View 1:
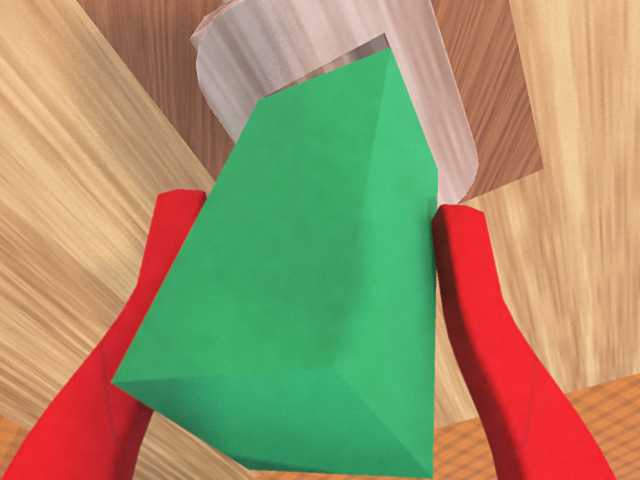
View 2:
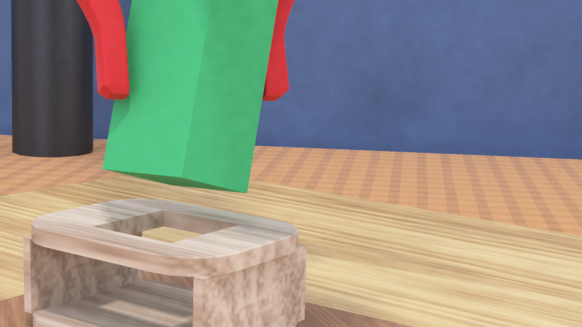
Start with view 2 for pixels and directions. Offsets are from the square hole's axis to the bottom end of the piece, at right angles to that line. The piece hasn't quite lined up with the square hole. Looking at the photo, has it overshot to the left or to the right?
It has overshot to the right.
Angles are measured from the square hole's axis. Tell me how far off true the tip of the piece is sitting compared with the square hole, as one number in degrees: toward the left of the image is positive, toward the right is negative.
9.2°
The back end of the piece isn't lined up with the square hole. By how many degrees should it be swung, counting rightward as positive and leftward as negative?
-9.2°
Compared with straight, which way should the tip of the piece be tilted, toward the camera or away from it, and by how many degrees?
Away from the camera, 14.1°
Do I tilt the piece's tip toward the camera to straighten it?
No.
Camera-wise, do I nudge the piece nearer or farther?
farther
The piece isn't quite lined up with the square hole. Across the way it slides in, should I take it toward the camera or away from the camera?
away
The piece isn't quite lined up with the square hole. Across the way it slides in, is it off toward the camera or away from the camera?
toward
